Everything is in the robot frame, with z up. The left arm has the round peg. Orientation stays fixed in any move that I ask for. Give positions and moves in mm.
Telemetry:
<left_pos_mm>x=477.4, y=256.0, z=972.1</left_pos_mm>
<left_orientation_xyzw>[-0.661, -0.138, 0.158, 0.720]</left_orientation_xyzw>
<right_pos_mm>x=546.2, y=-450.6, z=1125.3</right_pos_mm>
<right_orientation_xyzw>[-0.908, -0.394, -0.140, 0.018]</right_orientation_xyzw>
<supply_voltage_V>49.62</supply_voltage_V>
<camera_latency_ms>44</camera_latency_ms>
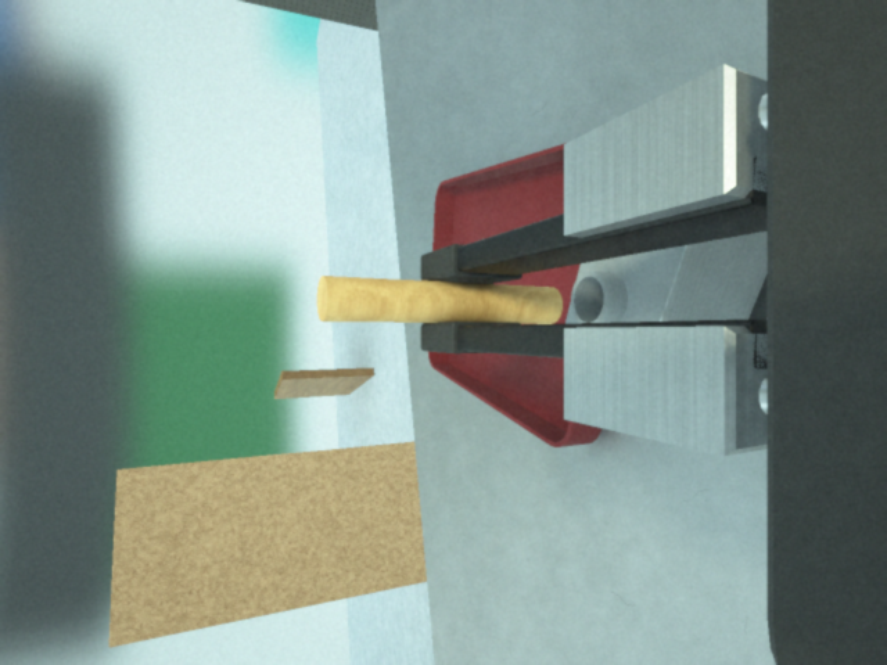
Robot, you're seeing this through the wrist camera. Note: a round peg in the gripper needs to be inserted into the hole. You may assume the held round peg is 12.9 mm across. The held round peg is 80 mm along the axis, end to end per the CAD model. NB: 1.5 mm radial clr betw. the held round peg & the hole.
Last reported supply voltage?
49.62 V
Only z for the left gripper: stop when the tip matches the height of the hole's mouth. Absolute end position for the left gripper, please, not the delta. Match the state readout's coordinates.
x=477.4, y=256.0, z=963.0
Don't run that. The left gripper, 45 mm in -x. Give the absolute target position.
x=432.4, y=256.0, z=972.1
